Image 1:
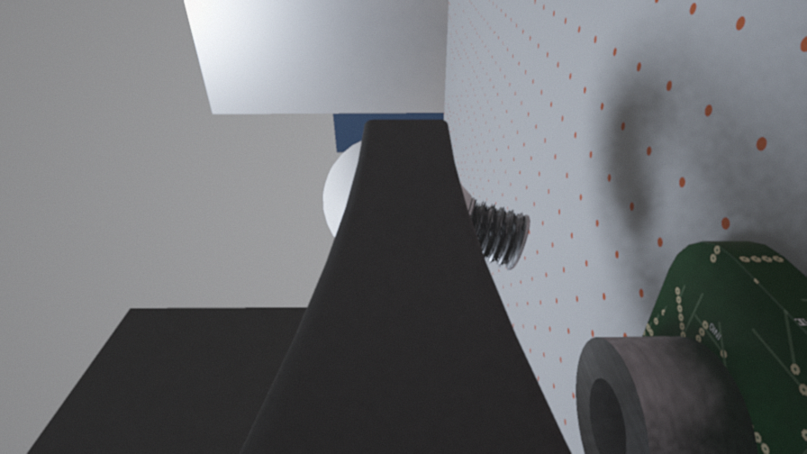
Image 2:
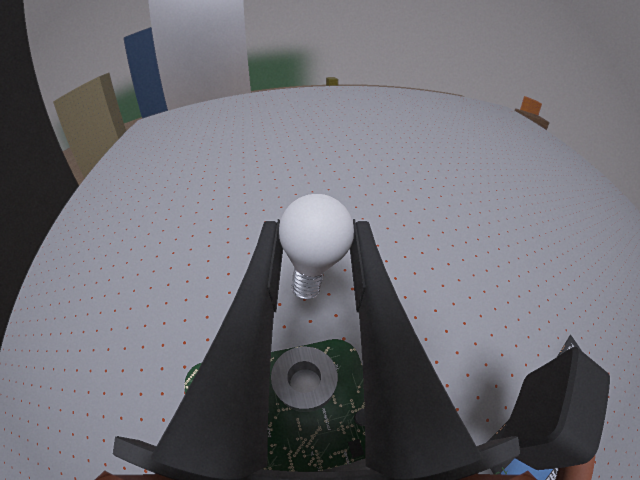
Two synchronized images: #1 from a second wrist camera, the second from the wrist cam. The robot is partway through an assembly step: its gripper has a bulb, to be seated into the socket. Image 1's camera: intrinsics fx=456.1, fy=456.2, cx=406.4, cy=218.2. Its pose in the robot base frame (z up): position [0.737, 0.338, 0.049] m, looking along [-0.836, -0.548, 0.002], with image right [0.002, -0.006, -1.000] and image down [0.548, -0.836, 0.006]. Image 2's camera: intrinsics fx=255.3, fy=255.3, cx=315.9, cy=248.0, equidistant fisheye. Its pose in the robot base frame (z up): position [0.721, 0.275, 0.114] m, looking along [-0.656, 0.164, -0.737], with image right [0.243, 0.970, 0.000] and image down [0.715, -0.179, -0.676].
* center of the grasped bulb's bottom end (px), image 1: x=520, y=243
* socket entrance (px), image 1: x=606, y=422
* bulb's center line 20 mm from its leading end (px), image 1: x=424, y=211
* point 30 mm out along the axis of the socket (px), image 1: x=402, y=424
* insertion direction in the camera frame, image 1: [1.00, -0.01, 0.00]
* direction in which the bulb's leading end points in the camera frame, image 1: [0.95, 0.31, -0.06]
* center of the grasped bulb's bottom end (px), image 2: x=305, y=289
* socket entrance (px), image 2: x=304, y=376
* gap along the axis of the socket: 6.7 mm
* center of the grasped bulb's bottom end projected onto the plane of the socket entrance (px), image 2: x=305, y=298
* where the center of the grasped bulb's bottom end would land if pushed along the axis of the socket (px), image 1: x=554, y=242
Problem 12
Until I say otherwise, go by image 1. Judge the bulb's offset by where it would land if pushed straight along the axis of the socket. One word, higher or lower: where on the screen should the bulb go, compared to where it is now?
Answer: lower
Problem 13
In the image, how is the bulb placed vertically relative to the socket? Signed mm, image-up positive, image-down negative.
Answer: +29.7 mm
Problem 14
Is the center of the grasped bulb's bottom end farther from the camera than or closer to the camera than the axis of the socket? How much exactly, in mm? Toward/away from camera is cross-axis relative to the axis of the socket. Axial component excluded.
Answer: 17.4 mm farther
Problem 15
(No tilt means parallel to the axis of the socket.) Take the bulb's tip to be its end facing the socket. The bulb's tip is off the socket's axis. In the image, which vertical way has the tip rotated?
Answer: Down
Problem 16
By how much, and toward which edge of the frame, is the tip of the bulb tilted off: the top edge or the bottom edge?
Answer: 18.7° toward the bottom edge
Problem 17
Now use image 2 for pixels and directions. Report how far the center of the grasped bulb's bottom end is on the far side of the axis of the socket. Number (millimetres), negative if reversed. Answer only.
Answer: +34.2
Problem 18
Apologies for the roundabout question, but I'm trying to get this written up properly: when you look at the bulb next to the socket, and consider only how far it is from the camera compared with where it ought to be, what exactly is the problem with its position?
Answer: It's too far from the camera
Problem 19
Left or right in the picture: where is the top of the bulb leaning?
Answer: Right
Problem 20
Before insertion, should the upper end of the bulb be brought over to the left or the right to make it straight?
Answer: left
